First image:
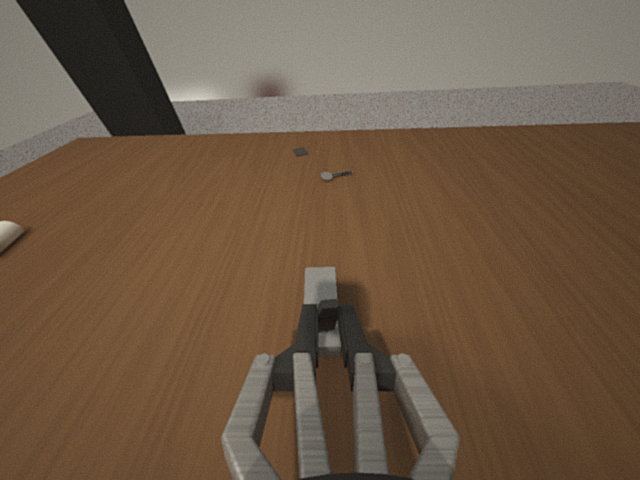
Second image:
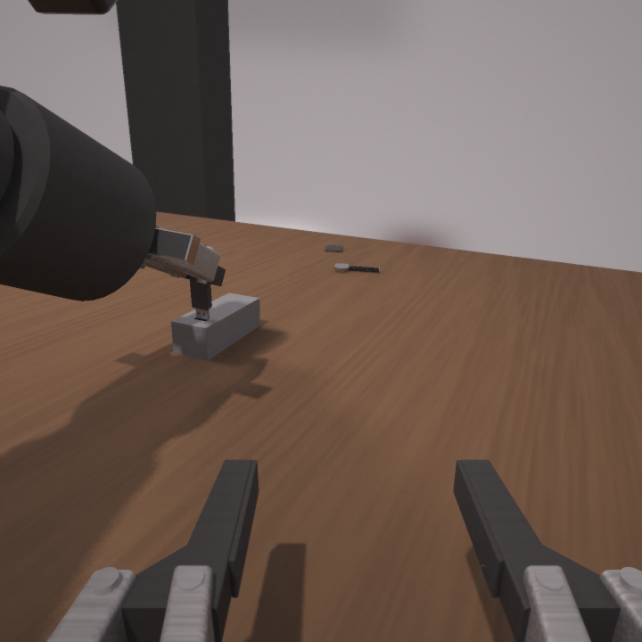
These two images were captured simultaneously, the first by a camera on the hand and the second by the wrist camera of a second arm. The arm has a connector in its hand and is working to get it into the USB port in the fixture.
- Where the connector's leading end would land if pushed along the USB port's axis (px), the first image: (325, 330)
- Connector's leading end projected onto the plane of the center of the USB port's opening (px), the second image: (202, 319)
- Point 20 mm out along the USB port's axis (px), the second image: (198, 286)
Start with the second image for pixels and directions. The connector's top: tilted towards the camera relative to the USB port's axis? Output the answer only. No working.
Yes
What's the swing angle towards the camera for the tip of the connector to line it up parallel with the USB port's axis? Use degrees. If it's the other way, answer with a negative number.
6
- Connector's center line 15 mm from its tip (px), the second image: (201, 294)
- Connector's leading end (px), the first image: (325, 329)
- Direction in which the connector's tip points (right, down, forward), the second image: [-0.05, 0.90, 0.44]
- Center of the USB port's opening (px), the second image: (200, 319)
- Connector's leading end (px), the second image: (202, 318)
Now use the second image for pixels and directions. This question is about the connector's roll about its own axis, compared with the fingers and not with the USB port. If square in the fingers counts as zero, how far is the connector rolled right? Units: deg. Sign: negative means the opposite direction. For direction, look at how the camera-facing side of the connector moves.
6
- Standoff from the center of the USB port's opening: 0.0011 m
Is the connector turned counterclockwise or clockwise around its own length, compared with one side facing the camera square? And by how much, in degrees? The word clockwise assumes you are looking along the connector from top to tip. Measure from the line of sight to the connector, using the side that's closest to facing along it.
Can't tell exactly from this view: somewhere between 39° clockwise and 8° clockwise. I'd look again from closer, or from another side.
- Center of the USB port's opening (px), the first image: (322, 330)
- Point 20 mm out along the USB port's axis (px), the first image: (322, 316)
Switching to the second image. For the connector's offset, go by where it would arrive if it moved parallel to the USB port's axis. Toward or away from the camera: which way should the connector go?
Away from the camera
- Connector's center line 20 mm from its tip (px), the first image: (326, 319)
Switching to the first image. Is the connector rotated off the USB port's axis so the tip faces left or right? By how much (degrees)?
3° left
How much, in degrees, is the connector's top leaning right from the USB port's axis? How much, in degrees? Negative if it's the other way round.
3
